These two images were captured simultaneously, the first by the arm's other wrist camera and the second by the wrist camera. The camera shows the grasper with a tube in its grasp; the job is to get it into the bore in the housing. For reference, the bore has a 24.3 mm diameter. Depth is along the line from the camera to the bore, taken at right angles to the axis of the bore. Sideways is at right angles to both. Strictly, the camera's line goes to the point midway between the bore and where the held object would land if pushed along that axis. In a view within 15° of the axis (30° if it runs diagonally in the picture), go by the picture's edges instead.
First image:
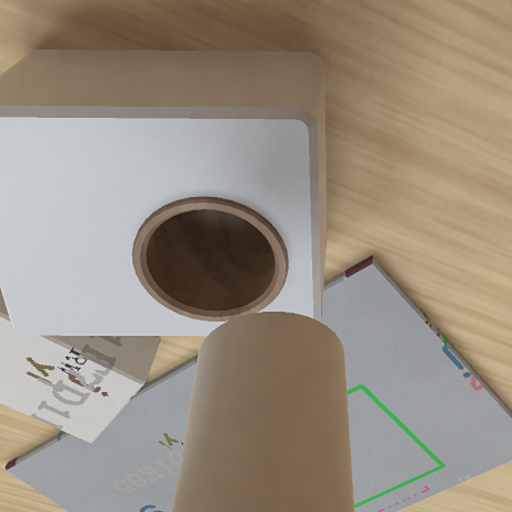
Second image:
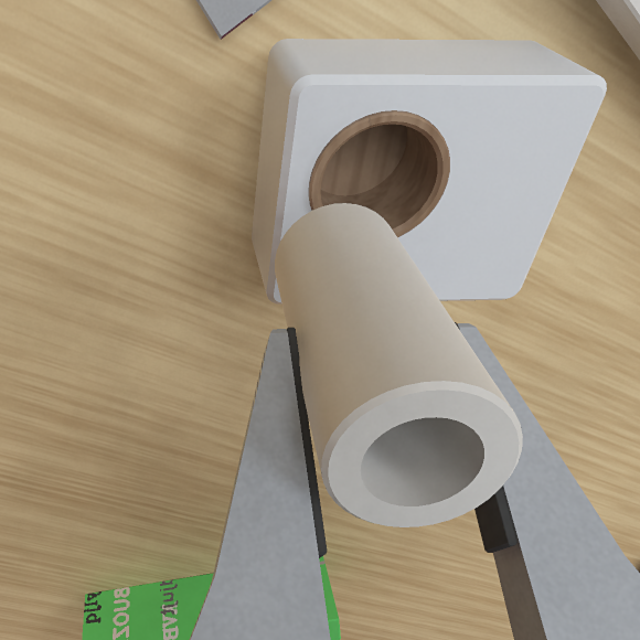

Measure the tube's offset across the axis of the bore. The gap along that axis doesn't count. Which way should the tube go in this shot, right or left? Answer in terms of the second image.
It should go right.
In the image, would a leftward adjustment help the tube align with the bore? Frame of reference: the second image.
No
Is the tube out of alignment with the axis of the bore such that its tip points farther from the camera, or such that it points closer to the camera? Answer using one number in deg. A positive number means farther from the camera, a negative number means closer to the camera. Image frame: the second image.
8
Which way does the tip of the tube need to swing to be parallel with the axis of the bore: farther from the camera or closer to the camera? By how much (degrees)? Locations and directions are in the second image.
Closer, 8 deg
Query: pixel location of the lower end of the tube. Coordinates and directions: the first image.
x=272, y=360
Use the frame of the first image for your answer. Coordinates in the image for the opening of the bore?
x=210, y=265
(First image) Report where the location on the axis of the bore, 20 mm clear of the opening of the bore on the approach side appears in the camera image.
x=183, y=350
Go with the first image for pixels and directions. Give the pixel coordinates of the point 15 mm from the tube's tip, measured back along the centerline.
x=267, y=462
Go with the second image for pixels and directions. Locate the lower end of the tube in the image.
x=335, y=262
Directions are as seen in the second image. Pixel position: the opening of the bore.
x=379, y=184
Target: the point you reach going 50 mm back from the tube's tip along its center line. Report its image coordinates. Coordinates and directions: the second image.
x=416, y=452
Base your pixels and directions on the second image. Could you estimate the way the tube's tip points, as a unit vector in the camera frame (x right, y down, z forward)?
[0.01, -0.56, 0.83]
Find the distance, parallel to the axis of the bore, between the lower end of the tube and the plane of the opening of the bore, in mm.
25 mm
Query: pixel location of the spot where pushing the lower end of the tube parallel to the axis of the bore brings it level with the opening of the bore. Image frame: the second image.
x=307, y=199
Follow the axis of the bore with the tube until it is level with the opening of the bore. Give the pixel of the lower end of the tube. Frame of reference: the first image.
x=288, y=251
